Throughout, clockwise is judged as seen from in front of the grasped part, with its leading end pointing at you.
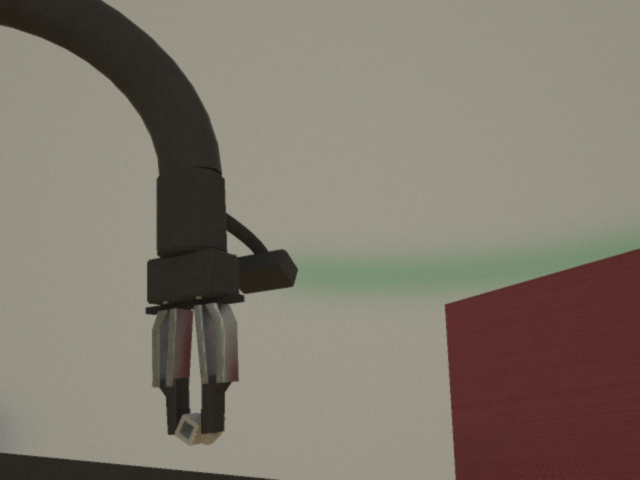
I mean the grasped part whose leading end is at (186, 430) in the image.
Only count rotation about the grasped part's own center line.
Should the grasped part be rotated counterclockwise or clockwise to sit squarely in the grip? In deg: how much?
30.4 deg counterclockwise

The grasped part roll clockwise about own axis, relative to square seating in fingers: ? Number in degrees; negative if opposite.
30.4
